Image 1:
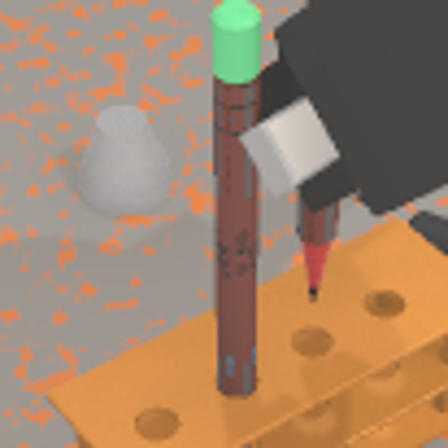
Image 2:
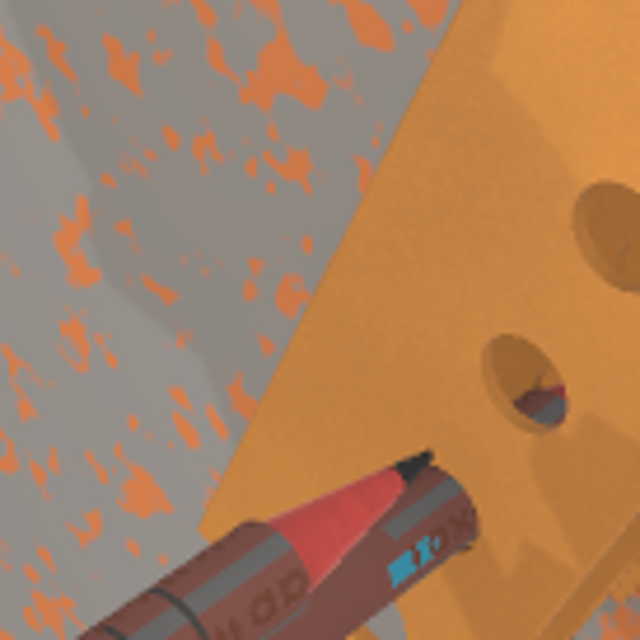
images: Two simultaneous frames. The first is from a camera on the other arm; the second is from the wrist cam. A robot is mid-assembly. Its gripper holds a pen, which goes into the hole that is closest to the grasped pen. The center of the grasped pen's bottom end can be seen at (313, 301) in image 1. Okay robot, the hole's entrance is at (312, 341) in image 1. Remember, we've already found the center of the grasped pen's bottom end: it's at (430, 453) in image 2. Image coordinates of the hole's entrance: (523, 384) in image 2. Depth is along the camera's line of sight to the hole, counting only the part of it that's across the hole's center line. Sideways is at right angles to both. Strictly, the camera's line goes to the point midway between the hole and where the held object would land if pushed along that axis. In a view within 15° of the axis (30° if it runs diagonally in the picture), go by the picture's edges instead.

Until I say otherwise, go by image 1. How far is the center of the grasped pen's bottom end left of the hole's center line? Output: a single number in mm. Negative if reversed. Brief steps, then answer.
Leading end at (313, 301), hole at (312, 341)
Gap along the axis ≈ 10.9 mm
Pushed straight in, it lands at (310, 342)
Its miss has a component of 1.4 px left
Scale that way ≈ 5.04 px/mm
Offset = 1.4 / 5.04 = 0.3 mm
Answer: 0.3
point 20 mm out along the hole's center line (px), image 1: (316, 263)
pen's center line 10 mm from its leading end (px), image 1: (315, 260)
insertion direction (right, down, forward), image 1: [-0.01, 0.62, 0.78]
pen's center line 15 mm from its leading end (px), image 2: (291, 553)
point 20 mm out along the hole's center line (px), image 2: (349, 510)
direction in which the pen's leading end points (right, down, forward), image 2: [0.67, -0.45, 0.59]
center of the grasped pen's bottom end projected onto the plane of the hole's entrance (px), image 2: (521, 387)
